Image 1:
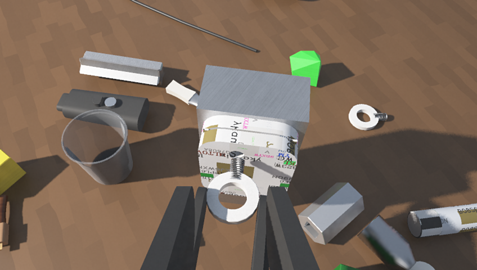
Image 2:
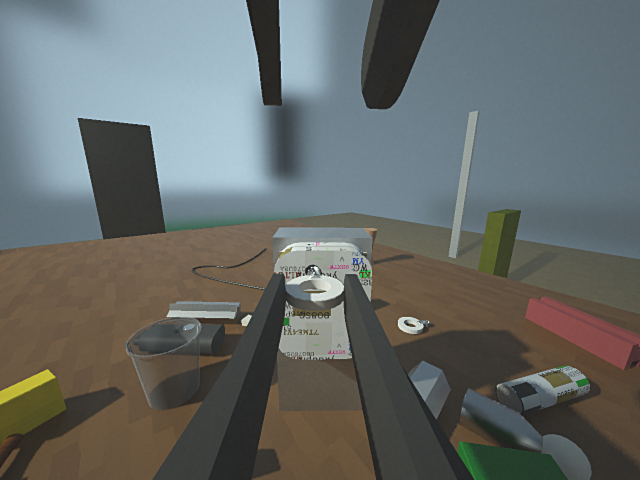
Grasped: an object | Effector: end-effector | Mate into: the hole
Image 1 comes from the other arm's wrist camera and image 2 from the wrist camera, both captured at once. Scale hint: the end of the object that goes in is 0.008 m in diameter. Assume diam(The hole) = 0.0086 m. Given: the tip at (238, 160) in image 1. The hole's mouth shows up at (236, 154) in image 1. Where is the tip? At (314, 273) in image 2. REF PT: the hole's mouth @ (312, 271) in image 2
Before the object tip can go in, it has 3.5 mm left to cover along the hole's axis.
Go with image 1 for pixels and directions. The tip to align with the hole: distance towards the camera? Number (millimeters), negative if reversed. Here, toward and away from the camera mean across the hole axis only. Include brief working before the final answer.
Image 1: tip at (238, 160), hole at (236, 154)
Image 2: tip at (314, 273), hole at (312, 271)
Let g be the gap along the axis, d the offset away from image 1's camera, and s the offset to the right in image 1
s ≈ 1.2 mm
In image 1 it looks 2.8 mm out along the axis: 0.88 g + 0.48 d = 2.8
In image 2 it looks 0.7 mm out along the axis: 0.37 g + 0.93 d + 0.01 s = 0.7
Solving: g = 3.5 mm, d = -0.7 mm
Answer: -0.7
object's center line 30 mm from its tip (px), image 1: (230, 212)
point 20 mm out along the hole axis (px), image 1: (231, 188)
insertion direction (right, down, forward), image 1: [0.13, -0.84, 0.52]
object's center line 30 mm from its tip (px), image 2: (314, 299)
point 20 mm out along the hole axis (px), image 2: (312, 287)
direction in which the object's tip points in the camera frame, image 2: [-0.02, -0.25, 0.97]
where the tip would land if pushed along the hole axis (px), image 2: (314, 270)
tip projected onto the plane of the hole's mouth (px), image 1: (238, 154)
